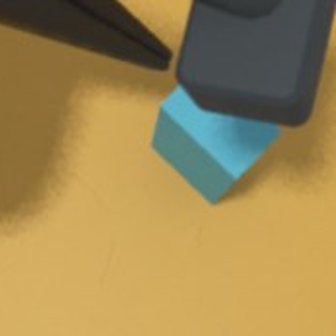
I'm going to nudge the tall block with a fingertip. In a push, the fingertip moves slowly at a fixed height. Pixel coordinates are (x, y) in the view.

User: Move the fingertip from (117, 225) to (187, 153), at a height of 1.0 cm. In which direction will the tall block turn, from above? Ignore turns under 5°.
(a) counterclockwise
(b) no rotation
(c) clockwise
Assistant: c
